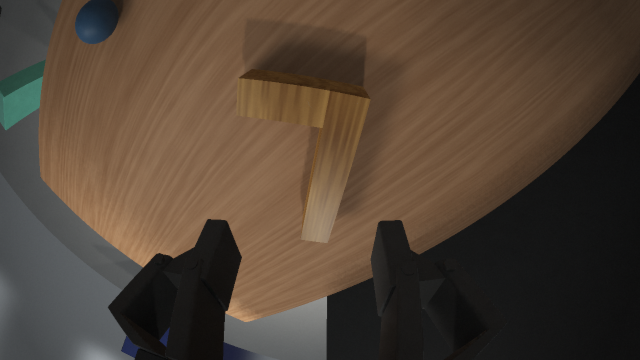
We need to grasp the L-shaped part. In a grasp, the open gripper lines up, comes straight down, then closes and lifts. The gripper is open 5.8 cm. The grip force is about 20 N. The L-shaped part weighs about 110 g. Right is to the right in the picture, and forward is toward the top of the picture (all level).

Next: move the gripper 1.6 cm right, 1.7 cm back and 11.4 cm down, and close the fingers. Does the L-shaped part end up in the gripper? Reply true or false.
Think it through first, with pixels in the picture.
Open fingertips: (298, 147) and (368, 146)
Their height above the table: 1.1 cm
Way in: clear.
The fingers overlap it by 2.3 cm from their tips.
Width at the pads: 3.1 cm
Once gripped, the pads press on it head-on.
Weight: about 110 g
Center of mass: (316, 151), 1.3 cm horizontally from the middle of where it's gripped
The pads can hold that.
Answer: true
